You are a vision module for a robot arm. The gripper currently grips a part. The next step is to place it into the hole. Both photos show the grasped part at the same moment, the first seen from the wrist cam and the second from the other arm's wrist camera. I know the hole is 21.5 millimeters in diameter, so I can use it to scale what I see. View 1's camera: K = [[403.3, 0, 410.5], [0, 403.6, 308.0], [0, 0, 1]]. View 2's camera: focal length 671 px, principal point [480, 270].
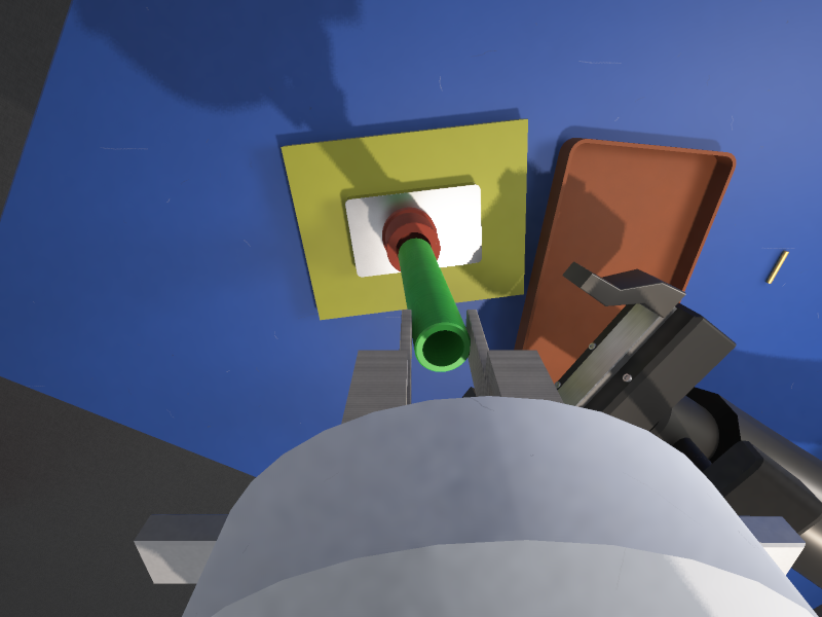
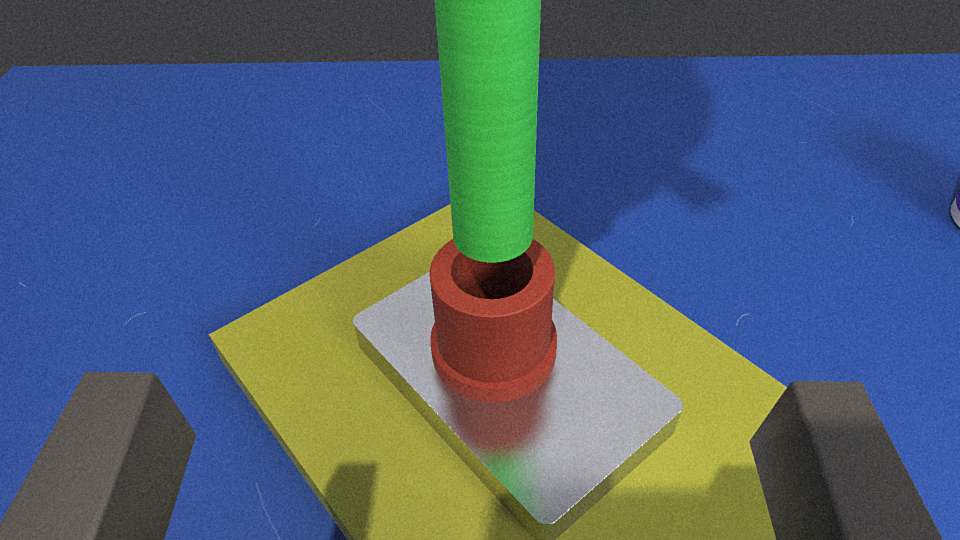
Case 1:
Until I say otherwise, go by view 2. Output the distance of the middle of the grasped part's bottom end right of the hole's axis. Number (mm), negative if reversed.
0.4
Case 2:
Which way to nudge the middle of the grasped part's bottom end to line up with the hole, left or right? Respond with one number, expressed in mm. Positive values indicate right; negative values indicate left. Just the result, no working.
-0.4
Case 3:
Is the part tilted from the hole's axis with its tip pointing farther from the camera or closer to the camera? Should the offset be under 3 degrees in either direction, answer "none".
none
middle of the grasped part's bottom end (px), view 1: [415, 255]
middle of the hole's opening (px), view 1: [413, 249]
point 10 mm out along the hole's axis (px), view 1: [415, 255]
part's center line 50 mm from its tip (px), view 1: [425, 289]
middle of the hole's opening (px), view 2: [492, 268]
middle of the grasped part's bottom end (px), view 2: [492, 234]
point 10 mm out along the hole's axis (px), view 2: [491, 240]
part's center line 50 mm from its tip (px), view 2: [488, 44]
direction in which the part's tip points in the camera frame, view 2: [0.03, 0.71, 0.71]
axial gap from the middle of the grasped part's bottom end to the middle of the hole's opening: 11.7 mm
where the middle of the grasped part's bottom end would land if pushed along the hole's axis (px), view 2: [493, 268]
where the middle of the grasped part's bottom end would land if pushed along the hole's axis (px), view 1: [413, 249]
